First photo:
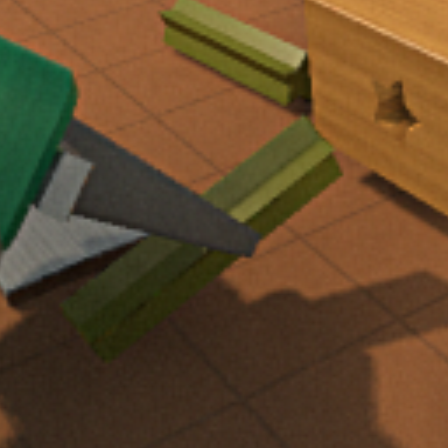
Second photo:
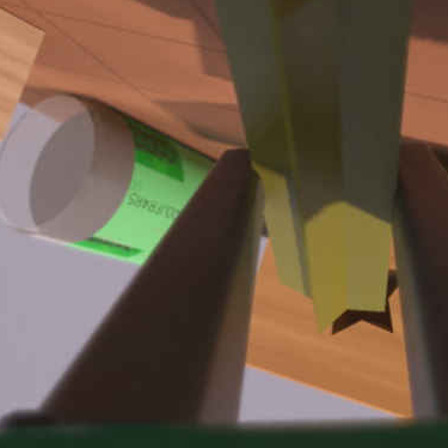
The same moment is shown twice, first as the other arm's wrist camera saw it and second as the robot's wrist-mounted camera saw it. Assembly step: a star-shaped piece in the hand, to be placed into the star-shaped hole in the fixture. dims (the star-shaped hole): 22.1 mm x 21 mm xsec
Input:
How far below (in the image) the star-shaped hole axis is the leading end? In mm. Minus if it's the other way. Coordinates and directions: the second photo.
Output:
+0.4
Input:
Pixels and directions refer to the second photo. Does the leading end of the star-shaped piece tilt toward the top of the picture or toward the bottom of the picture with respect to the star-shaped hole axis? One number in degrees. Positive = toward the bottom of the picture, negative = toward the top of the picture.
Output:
+18.1
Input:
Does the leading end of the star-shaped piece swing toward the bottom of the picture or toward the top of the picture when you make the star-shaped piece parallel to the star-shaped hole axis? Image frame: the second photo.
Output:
Up
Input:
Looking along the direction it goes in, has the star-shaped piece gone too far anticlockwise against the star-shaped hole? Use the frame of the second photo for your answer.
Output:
Yes
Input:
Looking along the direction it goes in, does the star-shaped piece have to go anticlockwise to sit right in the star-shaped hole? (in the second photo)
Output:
No
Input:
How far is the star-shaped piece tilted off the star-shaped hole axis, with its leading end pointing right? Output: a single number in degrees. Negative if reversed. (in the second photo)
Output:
-9.9
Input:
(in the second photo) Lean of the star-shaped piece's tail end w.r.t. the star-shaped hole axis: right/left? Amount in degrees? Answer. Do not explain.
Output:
9.9 degrees right
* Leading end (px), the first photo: (321, 141)
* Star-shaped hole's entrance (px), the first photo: (393, 110)
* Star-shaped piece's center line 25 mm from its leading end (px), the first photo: (247, 200)
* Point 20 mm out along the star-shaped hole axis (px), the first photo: (336, 136)
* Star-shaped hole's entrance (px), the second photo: (360, 290)
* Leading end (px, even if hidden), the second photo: (336, 282)
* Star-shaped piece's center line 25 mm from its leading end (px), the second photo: (332, 218)
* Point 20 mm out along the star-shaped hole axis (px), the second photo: (342, 282)
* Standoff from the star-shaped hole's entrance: 25.1 mm
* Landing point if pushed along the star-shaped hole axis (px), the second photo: (360, 292)
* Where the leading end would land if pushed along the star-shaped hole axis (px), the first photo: (393, 109)
